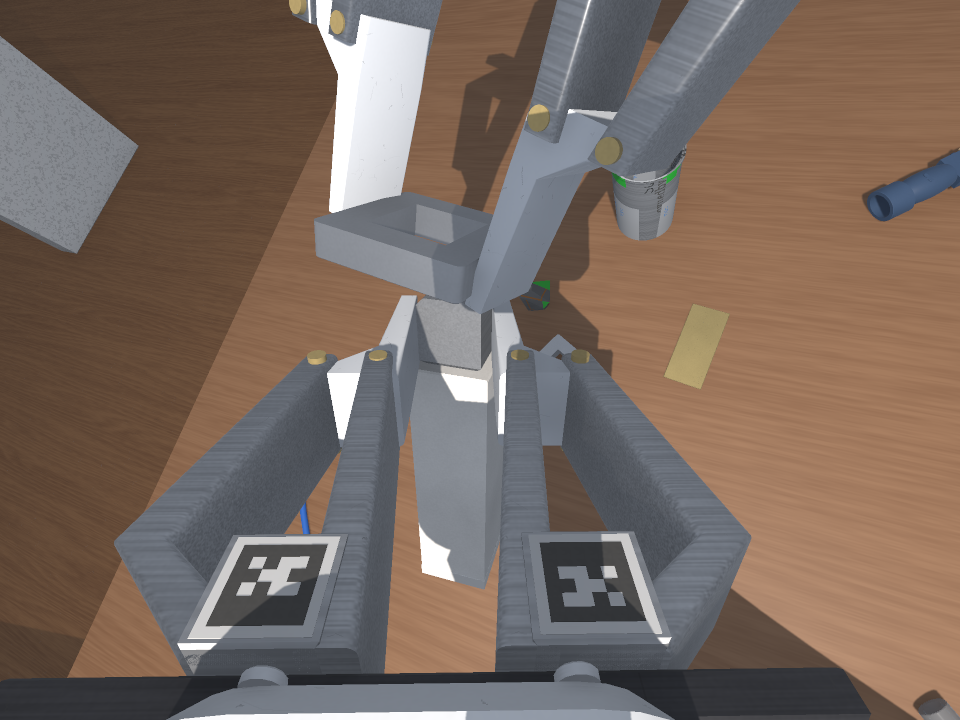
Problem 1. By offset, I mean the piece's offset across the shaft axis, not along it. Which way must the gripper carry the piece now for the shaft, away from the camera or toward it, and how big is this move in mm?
Away from the camera, 17 mm.
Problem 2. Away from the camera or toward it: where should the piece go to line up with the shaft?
Away from it
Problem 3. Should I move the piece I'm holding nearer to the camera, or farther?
I should move it farther.
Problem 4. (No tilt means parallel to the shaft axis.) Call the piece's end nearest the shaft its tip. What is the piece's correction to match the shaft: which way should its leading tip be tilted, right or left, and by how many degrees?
Right, 6.8 degrees
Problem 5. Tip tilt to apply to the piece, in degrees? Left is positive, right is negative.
-6.8°
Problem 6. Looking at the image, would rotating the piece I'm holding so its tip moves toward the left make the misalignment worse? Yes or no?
Yes
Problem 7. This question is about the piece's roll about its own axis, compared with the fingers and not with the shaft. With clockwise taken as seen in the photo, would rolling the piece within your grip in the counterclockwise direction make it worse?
Yes
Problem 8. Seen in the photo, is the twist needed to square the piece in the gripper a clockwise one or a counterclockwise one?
It's a clockwise twist.
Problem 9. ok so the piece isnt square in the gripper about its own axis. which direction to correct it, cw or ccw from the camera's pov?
cw
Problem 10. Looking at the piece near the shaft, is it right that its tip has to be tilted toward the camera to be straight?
Yes
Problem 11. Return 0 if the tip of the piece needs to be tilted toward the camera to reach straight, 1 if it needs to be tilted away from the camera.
0
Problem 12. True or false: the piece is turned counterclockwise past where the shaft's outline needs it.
False
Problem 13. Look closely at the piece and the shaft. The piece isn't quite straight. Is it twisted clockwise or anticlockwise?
clockwise
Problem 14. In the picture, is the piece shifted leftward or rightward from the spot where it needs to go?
It's shifted leftward.
